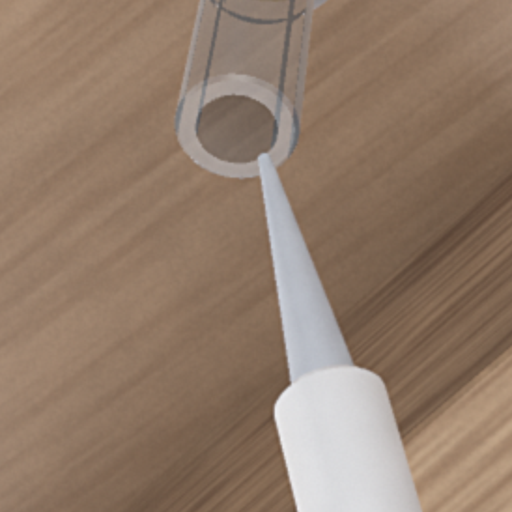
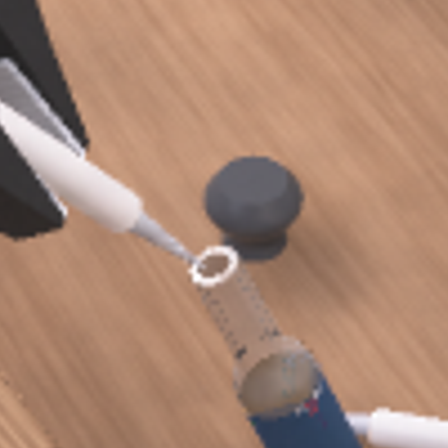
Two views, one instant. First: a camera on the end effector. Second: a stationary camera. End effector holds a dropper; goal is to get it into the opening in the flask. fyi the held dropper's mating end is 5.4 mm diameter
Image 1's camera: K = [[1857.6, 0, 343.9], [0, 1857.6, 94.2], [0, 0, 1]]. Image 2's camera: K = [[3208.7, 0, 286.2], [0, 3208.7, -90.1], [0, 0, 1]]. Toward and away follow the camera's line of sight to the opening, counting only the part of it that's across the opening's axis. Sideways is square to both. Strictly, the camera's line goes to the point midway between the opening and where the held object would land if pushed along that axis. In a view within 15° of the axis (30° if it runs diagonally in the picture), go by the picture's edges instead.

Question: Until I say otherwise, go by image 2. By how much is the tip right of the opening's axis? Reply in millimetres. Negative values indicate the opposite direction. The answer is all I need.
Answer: -2.3
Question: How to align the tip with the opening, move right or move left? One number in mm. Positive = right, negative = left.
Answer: 2.3
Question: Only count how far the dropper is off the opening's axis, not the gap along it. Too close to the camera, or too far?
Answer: Too close.
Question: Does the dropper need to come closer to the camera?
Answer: No.
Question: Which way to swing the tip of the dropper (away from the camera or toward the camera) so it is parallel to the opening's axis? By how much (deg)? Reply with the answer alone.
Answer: Toward, 6°
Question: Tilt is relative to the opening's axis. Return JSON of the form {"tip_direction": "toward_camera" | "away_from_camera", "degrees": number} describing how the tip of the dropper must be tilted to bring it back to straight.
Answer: {"tip_direction": "toward_camera", "degrees": 6}
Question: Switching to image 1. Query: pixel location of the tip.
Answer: (264, 157)
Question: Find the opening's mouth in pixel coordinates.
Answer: (236, 129)
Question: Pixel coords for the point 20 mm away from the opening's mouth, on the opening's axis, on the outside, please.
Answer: (214, 270)
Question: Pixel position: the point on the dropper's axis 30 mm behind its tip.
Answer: (340, 440)
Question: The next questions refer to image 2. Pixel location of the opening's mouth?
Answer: (214, 265)
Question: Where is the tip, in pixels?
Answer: (202, 266)
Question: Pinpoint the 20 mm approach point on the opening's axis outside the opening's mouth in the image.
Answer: (178, 200)
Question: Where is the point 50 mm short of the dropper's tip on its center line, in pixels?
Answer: (50, 163)
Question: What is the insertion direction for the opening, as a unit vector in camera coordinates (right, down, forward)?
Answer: [0.35, 0.73, 0.59]
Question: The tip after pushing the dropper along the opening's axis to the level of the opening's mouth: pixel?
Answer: (207, 275)
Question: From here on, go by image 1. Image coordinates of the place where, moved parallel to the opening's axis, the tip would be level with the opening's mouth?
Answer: (266, 139)
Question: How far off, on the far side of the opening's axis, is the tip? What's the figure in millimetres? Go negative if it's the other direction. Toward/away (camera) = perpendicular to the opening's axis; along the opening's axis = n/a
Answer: 0.6
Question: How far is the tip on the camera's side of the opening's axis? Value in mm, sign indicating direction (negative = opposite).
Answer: -0.6
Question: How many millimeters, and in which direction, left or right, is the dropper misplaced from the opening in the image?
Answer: 2.7 mm, right
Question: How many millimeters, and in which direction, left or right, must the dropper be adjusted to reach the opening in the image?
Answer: 2.7 mm, left
